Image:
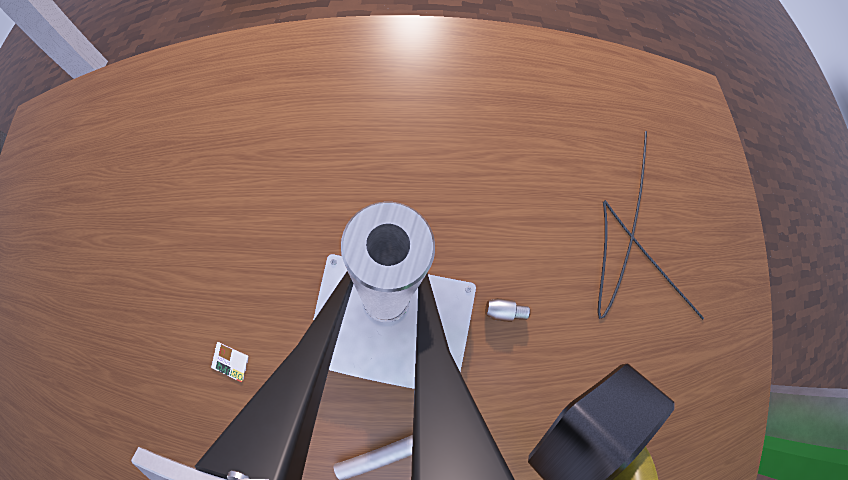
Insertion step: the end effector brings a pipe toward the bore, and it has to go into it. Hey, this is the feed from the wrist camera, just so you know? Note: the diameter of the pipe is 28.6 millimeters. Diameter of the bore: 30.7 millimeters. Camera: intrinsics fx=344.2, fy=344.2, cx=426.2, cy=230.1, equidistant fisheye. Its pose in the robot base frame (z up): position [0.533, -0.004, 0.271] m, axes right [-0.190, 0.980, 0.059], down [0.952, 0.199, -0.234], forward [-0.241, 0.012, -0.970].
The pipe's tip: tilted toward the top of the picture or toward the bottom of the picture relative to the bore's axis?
down

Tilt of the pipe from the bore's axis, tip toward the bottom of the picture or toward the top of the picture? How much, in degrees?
5° down

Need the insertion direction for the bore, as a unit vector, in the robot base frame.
[0.00, 0.00, -1.00]

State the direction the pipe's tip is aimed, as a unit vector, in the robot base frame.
[0.10, -0.05, -0.99]

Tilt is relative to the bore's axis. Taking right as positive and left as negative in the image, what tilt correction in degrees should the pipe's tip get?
4°

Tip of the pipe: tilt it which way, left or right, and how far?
4° to the right

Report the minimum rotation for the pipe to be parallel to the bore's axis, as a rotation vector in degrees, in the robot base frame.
[3, 6, 0]

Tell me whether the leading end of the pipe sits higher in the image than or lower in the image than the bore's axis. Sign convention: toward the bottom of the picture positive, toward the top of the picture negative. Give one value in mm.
-0.1

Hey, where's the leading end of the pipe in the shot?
[384, 296]

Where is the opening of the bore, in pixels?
[386, 298]

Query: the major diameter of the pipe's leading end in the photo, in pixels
46

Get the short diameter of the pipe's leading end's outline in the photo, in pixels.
45

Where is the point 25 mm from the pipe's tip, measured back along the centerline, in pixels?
[385, 290]

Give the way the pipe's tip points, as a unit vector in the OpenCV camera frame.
[-0.13, 0.32, 0.94]

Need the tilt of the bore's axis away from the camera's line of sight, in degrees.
4

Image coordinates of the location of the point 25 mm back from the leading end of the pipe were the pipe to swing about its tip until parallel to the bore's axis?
[382, 294]

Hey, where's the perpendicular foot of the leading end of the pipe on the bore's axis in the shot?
[383, 296]

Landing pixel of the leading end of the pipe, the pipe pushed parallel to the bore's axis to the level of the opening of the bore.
[387, 298]
